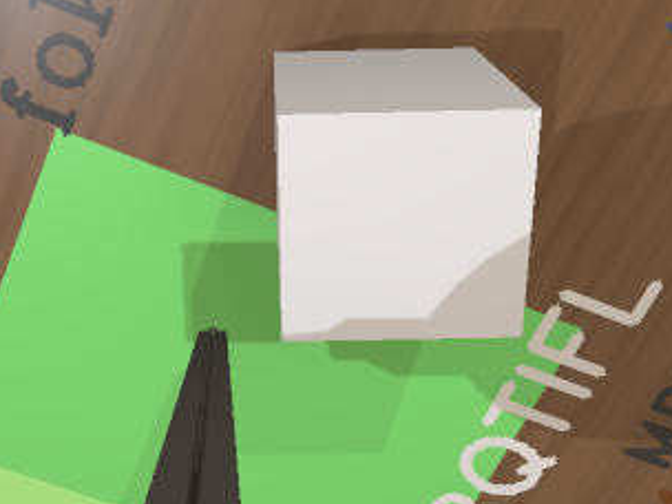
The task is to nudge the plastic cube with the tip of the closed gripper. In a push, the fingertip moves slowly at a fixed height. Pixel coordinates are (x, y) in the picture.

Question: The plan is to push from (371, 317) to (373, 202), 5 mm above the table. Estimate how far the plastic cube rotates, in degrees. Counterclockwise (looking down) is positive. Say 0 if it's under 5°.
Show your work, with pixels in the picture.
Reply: In the picture, it goes mostly up.
The center of mass is at (386, 181). Projected to the push's height, it's at (375, 152).
The push's line passes through the center of mass.
Pushing up, through the center of mass, slides it with almost no turn.
Answer: 0
